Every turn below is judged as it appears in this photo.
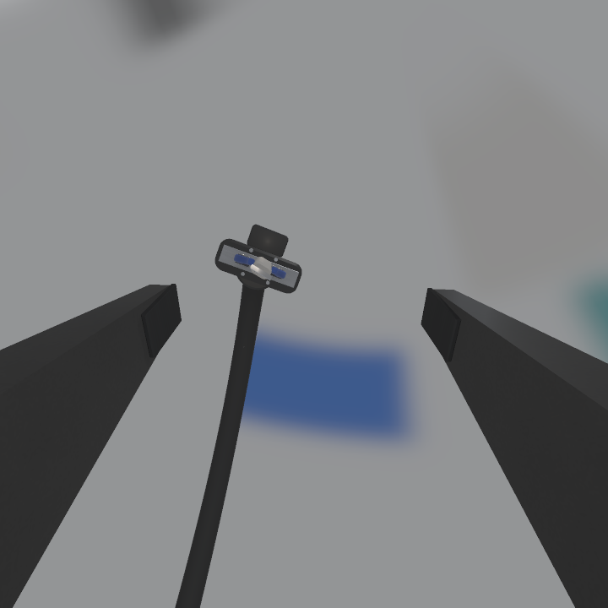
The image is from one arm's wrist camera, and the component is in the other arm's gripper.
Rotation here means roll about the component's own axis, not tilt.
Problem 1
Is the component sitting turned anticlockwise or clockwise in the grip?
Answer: Clockwise
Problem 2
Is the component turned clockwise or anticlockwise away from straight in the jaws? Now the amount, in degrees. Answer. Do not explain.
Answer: Clockwise, 10.8 degrees
